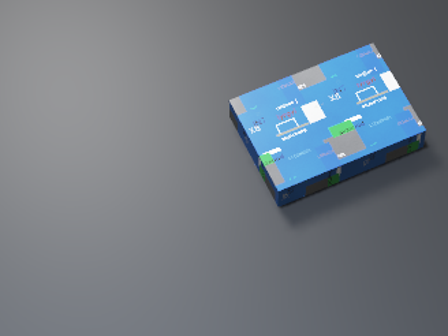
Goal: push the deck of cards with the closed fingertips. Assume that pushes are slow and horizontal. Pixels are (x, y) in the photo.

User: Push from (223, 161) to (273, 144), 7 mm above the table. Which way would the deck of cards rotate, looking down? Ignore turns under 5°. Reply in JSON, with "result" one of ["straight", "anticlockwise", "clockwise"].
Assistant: {"result": "straight"}

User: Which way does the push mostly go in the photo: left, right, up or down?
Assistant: right
